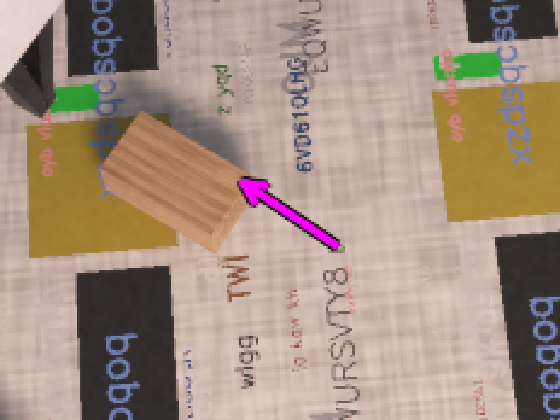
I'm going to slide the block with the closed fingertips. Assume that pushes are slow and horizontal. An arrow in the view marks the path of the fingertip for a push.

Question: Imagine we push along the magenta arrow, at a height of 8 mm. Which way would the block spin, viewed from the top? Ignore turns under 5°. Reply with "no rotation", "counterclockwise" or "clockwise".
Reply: counterclockwise
